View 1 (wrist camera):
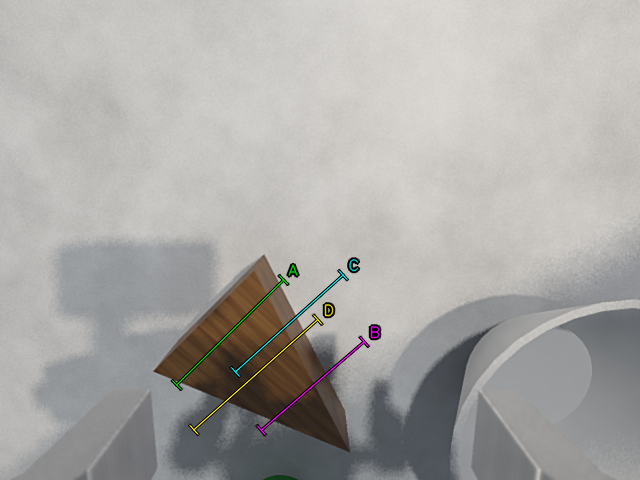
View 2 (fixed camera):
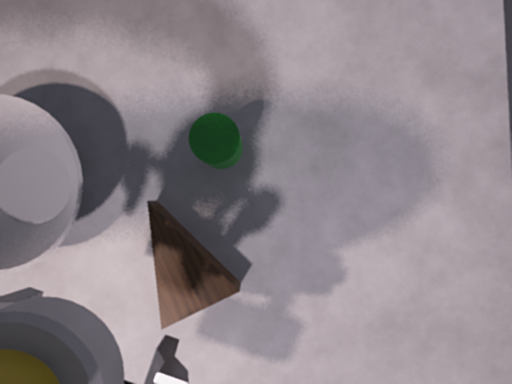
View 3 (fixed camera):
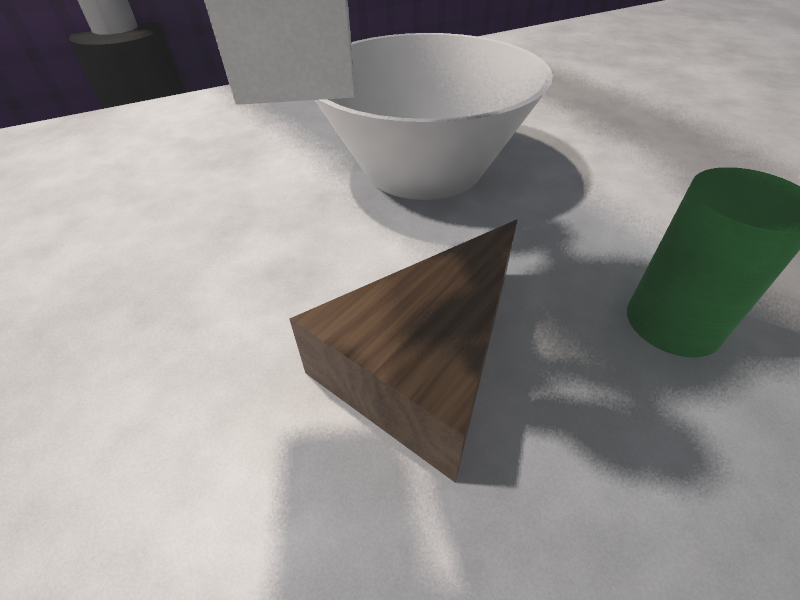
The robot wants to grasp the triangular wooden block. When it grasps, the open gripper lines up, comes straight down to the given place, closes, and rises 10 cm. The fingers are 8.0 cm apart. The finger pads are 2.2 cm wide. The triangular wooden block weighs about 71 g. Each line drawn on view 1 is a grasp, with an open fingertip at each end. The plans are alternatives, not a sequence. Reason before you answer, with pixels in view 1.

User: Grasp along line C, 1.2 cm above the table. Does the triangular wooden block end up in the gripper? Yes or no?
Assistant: Open fingertips: (235, 371) and (343, 275)
Way in: a finger hits the triangular wooden block at (237, 405).
Answer: No

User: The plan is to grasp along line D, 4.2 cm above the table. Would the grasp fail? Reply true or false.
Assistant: Open fingertips: (193, 429) and (317, 319)
Way in: clear.
Between the pads: nothing. They close 0.9 cm short of it.
Answer: true
